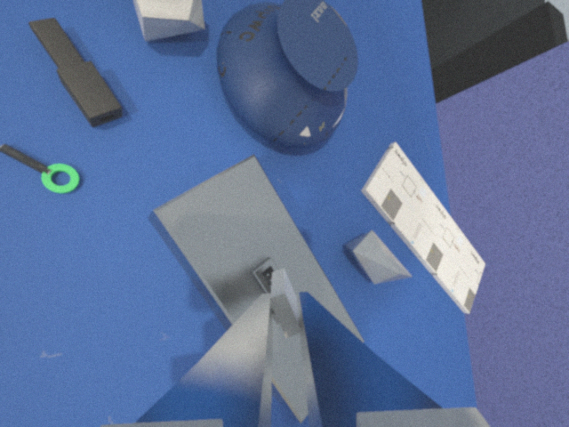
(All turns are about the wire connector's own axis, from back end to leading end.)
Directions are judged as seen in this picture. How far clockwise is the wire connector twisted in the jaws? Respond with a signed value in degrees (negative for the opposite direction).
-19
